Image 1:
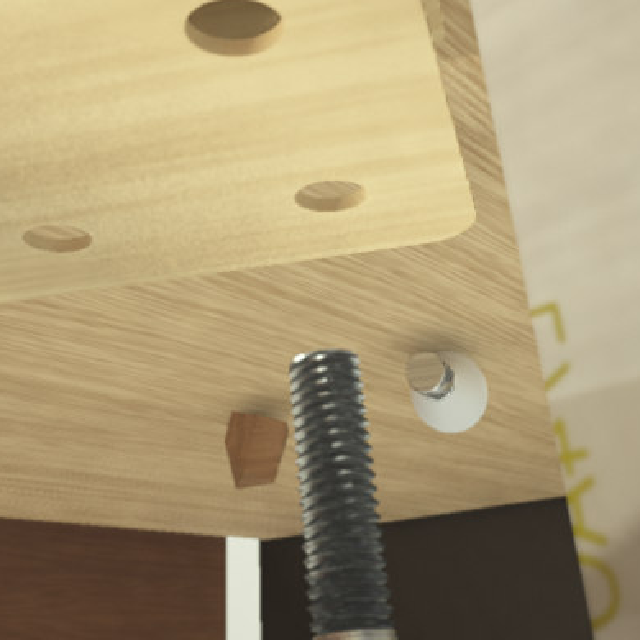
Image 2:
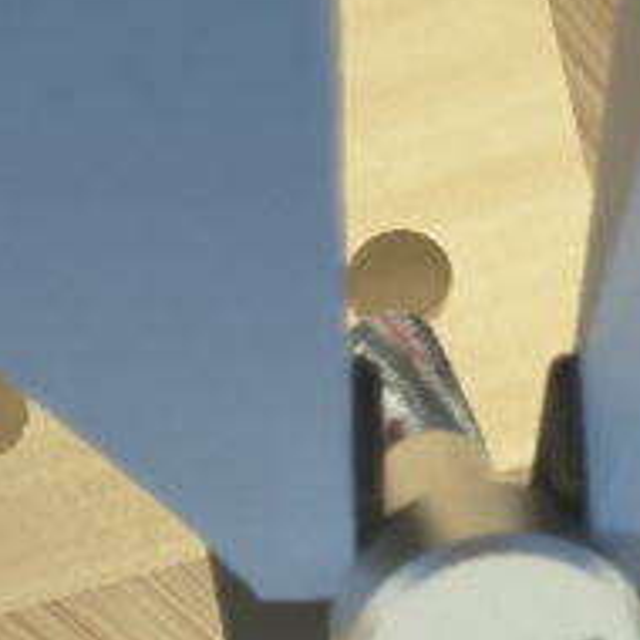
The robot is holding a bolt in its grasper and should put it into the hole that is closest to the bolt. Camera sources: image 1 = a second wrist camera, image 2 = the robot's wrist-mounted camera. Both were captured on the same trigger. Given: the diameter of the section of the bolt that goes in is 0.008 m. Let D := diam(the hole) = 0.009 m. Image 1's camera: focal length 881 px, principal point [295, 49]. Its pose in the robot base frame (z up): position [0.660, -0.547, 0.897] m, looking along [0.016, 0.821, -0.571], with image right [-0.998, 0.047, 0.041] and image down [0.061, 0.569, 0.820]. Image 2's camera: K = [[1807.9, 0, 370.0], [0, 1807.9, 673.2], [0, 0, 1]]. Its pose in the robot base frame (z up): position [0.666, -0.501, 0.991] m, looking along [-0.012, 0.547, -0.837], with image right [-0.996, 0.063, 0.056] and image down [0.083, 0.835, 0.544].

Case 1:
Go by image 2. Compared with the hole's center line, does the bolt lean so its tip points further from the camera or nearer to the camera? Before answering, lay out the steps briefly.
If it were straight, the bolt would be seen about 24° from end-on
It's seen about 19° from end-on
Its tail end leans 24 - 19 = 5° nearer to the camera, so its tip points further from the camera
=> Further
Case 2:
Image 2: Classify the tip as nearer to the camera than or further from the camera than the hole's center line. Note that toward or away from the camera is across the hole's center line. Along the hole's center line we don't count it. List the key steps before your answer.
Image 2: tip at [389, 361], hole at [399, 282]
Image 1: tip at [323, 359], hole at [330, 196]
Let g be the gap along the axis, d the offset away from image 2's camera, and s the offset to the right in image 2
s ≈ -1.8 mm
In image 2 it looks 5.3 mm out along the axis: 0.36 g + 0.93 d + 0.02 s = 5.3
In image 1 it looks 17.4 mm out along the axis: 0.9 g + 0.42 d - 0.04 s = 17.4
Solving: g = 20.2 mm, d = -2.1 mm
=> Nearer
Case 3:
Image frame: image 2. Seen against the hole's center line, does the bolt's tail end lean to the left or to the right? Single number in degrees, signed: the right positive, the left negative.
3
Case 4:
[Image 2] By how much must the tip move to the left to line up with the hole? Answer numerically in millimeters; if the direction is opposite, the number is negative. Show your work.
Tip at [389, 361], hole at [399, 282]
Gap along the axis ≈ 20.2 mm
Pushed straight in, it lands at [373, 261]
Its miss has a component of 22.1 px to the left
Scale that way ≈ 12.28 px/mm
Offset = 22.1 / 12.28 = 1.8 mm
=> -1.8
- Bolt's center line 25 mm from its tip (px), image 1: [352, 631]
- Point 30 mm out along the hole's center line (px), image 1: [349, 459]
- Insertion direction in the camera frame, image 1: [-0.04, -0.82, 0.57]
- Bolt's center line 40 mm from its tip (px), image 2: [470, 594]
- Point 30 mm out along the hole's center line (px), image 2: [429, 443]
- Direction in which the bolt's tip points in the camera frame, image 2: [-0.10, -0.46, 0.88]
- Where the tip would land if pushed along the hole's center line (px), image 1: [314, 190]
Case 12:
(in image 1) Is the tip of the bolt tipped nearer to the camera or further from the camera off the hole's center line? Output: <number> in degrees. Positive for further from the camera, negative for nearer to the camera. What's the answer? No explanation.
5
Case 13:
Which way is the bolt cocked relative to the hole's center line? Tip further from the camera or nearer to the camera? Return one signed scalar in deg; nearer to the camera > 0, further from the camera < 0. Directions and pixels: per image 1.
-5
